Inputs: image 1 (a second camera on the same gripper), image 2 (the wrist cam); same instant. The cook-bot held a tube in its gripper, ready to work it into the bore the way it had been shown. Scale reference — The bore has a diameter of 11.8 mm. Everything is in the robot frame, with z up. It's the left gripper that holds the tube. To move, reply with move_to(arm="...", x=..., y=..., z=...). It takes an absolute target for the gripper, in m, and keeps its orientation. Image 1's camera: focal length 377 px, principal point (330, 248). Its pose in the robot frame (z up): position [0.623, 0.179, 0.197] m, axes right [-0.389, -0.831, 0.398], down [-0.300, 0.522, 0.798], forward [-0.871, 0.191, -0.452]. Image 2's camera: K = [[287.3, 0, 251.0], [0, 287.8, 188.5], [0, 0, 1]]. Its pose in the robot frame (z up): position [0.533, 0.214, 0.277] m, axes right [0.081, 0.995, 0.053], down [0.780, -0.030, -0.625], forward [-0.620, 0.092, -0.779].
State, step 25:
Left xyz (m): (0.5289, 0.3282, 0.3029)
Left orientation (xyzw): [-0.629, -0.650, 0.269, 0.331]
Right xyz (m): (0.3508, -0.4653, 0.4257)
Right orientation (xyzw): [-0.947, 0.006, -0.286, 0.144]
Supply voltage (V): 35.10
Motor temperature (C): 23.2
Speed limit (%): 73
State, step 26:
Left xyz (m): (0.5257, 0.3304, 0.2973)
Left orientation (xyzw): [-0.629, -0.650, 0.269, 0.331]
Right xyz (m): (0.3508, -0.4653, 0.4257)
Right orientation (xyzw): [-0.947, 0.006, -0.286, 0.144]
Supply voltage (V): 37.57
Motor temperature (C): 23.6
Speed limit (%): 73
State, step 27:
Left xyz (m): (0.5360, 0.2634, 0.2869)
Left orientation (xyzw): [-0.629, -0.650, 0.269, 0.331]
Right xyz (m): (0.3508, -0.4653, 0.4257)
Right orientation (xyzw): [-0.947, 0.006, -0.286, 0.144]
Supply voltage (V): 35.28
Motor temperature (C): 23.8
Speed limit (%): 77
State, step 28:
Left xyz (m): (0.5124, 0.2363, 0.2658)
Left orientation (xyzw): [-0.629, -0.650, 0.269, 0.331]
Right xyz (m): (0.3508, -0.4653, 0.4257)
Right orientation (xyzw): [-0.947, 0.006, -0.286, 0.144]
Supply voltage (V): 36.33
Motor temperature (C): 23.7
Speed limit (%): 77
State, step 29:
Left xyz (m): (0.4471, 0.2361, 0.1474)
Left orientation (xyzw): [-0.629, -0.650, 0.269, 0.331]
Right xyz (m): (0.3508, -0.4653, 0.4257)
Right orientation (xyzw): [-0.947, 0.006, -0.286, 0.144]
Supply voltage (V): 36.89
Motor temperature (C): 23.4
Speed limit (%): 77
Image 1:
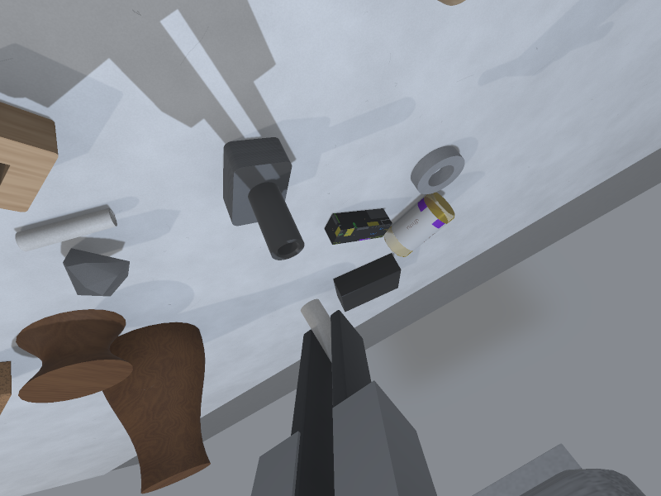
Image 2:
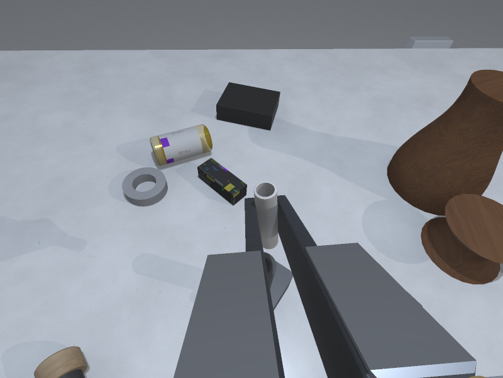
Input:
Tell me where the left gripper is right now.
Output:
(0.4471, 0.2361, 0.1474)
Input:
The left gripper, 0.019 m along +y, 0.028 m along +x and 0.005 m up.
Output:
move_to(arm="left", x=0.4751, y=0.2551, z=0.1524)
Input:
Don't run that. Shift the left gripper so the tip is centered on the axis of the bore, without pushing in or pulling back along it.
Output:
move_to(arm="left", x=0.4465, y=0.2352, z=0.1474)
